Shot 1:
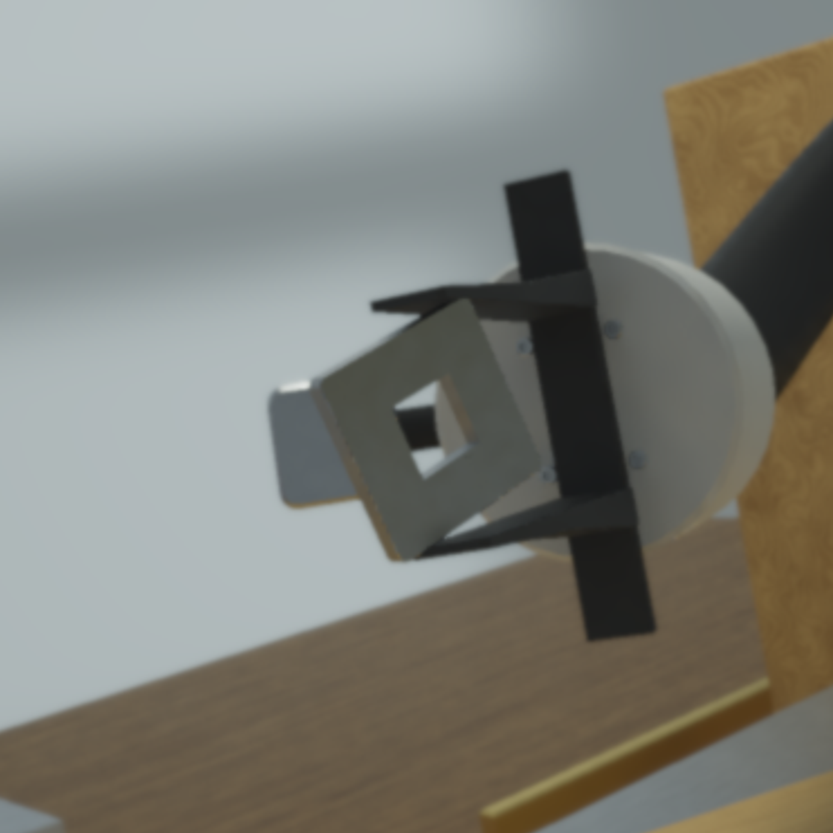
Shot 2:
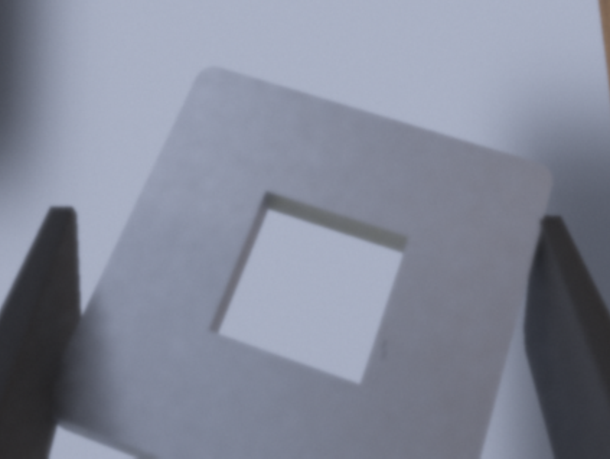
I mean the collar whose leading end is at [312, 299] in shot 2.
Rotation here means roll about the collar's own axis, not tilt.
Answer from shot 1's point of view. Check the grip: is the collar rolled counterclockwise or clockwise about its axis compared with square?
counterclockwise
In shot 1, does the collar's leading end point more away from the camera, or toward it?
toward
